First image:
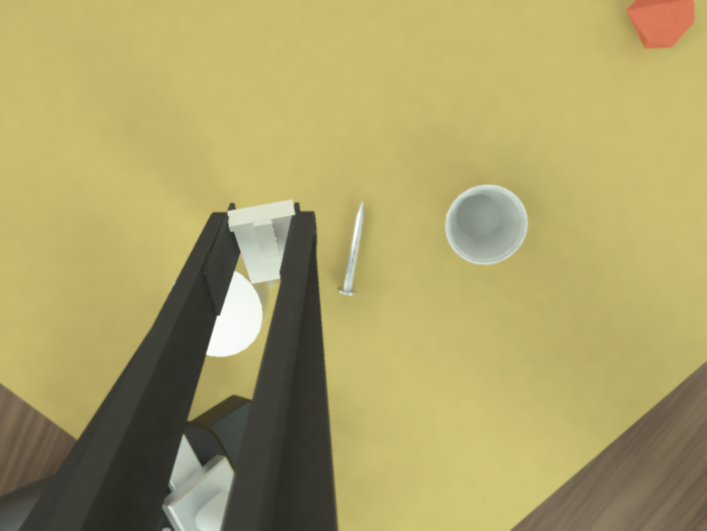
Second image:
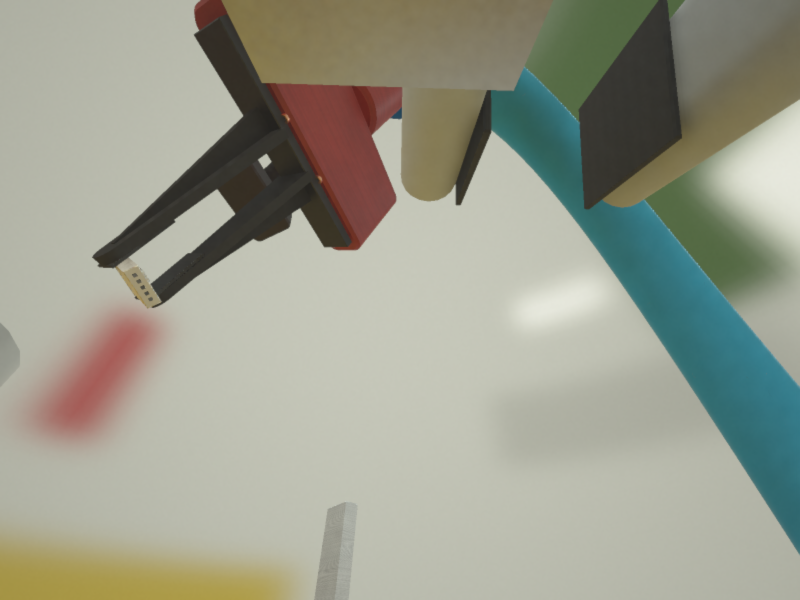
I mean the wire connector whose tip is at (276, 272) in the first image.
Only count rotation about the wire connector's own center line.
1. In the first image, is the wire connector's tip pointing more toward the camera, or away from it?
away
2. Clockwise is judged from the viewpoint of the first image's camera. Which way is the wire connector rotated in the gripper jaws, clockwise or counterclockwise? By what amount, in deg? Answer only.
counterclockwise, 13 deg
